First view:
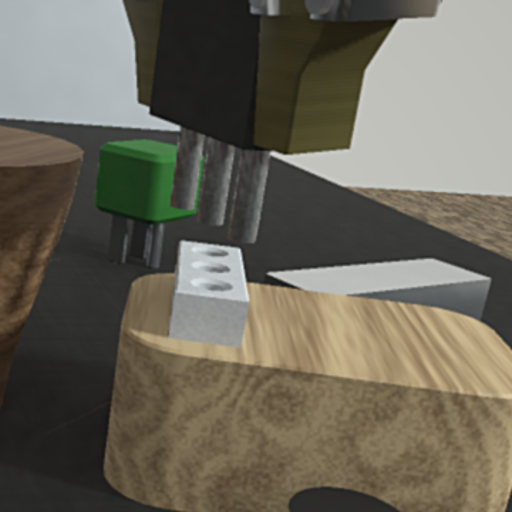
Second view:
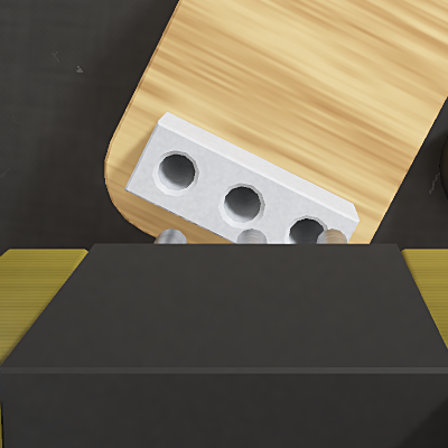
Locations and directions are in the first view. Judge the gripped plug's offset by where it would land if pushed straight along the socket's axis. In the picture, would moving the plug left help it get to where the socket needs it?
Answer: No
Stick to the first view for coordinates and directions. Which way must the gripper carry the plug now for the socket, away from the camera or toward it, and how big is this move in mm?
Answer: Away from the camera, 3.2 mm.
